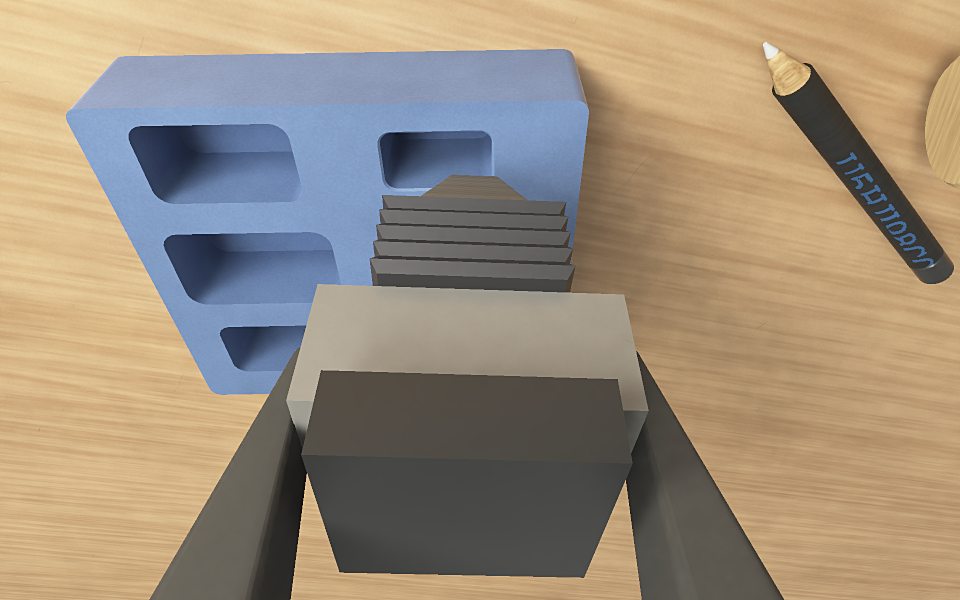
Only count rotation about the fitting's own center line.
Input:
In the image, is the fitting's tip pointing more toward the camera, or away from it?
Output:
Away
